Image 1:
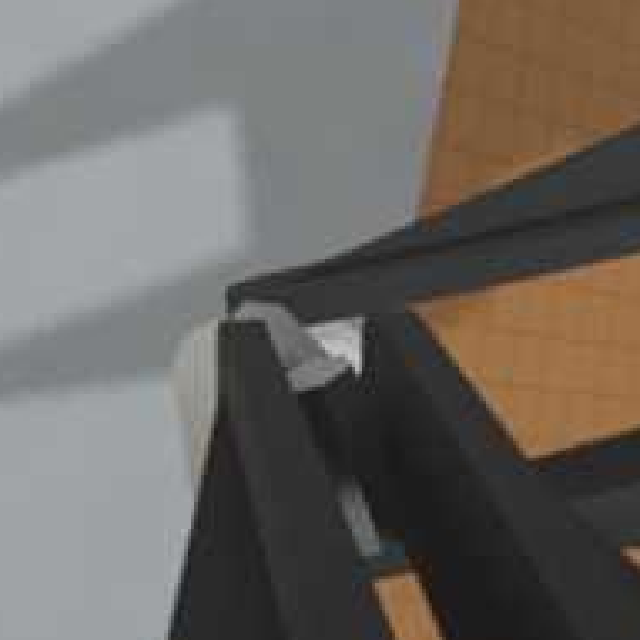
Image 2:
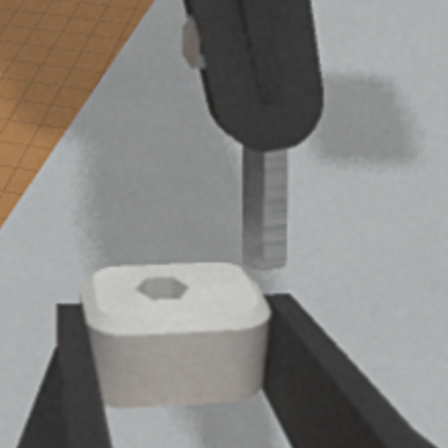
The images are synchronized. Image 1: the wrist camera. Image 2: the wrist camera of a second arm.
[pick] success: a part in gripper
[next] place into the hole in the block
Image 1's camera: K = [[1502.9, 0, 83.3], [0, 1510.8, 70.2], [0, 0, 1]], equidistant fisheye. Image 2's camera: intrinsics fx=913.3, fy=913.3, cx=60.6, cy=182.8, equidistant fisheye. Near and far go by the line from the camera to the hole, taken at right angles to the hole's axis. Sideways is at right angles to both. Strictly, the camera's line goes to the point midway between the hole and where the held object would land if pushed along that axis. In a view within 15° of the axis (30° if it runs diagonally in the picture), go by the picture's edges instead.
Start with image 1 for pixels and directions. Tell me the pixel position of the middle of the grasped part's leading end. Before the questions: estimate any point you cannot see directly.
(256, 333)
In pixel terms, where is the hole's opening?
(308, 467)
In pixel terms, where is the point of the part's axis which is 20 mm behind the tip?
(289, 371)
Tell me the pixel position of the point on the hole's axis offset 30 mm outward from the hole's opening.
(420, 533)
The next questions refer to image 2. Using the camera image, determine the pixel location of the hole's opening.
(162, 288)
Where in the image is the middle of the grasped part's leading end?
(264, 264)
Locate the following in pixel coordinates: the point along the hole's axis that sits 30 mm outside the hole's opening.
(167, 113)
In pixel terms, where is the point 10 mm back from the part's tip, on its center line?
(265, 207)
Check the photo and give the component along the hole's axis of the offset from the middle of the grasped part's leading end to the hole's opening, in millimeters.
1.2
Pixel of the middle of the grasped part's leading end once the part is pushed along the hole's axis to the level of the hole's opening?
(264, 270)
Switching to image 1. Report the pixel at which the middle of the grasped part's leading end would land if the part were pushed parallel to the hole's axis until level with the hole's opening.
(253, 331)
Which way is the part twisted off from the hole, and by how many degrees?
Counterclockwise, 12°
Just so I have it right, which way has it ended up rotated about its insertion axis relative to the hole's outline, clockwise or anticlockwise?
Anticlockwise
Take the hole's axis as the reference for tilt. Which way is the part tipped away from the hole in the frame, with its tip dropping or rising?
rising
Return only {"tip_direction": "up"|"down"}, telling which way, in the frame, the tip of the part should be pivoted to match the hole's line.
{"tip_direction": "down"}
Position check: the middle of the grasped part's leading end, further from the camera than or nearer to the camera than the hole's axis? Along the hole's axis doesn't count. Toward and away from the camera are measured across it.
Nearer
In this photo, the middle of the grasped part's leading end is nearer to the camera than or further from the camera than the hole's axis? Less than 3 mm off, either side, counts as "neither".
Nearer
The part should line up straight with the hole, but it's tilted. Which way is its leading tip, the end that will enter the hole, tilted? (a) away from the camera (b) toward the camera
a
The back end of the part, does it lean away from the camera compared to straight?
No
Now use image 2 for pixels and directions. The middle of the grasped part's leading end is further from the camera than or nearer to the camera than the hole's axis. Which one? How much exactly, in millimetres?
8.6 mm further
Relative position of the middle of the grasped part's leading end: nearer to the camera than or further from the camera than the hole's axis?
Further
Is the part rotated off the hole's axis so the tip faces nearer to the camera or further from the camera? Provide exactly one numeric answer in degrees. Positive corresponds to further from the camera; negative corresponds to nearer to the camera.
-11
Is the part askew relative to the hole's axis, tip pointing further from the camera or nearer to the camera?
Nearer
